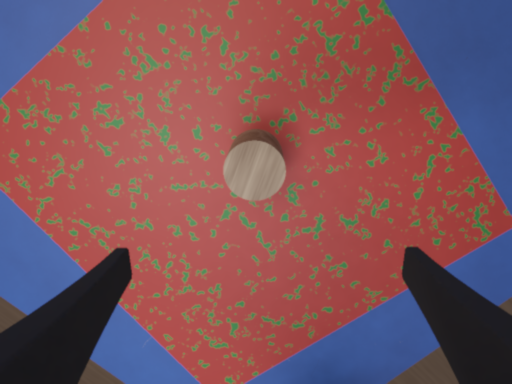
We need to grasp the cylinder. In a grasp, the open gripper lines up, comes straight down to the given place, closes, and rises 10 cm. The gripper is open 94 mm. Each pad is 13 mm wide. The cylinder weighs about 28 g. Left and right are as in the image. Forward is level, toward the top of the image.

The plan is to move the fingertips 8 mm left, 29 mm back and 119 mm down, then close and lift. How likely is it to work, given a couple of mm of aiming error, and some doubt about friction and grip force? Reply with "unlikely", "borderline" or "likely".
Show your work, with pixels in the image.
Open fingertips: (183, 210) and (323, 210)
Their height above the table: 28 mm
Way in: clear.
Between the pads: nothing. They close 5 mm to the side of it.
Answer: unlikely
